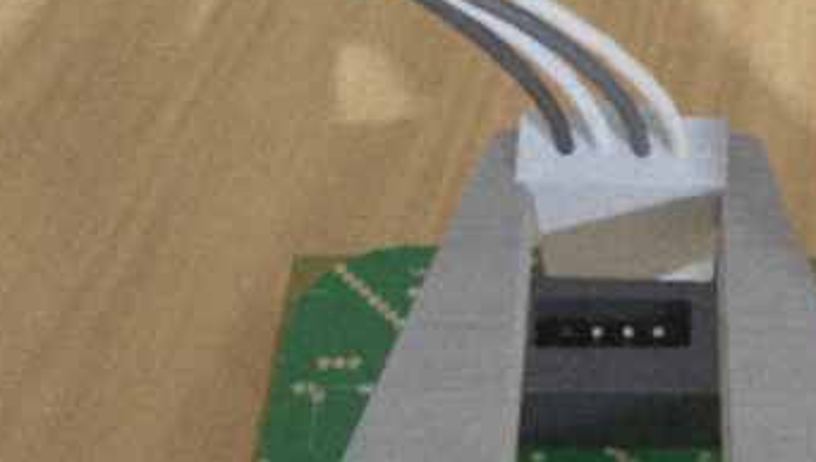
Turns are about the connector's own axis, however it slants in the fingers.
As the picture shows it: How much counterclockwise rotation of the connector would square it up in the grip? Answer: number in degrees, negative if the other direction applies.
2
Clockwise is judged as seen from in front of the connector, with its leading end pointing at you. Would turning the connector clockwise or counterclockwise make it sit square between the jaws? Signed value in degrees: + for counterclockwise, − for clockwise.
-2
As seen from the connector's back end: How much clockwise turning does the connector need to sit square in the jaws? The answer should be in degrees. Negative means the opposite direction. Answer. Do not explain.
-2
